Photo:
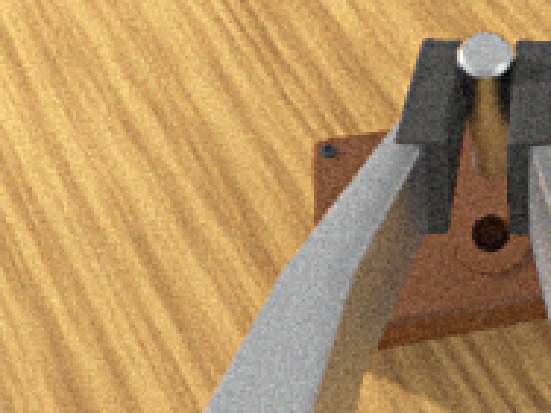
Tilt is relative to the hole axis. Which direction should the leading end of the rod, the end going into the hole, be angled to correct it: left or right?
left

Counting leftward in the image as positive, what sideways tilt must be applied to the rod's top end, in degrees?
-3°

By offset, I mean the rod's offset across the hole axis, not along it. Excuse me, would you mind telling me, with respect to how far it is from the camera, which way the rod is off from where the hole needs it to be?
Too far from the camera

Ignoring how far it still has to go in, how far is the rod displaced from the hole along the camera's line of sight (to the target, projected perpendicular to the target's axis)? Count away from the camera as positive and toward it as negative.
+5.3 mm
